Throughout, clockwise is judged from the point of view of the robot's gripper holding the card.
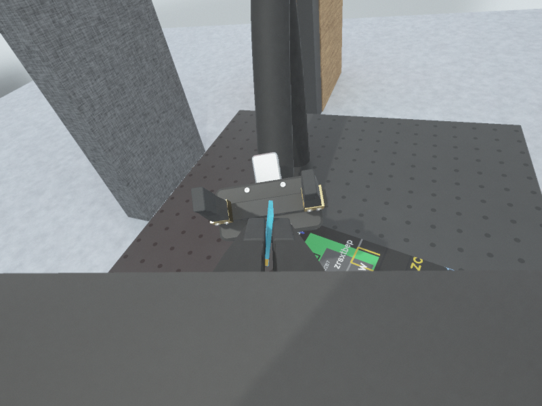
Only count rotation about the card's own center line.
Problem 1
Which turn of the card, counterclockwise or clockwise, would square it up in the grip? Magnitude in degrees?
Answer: 6° counterclockwise
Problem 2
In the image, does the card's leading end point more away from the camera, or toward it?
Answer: away
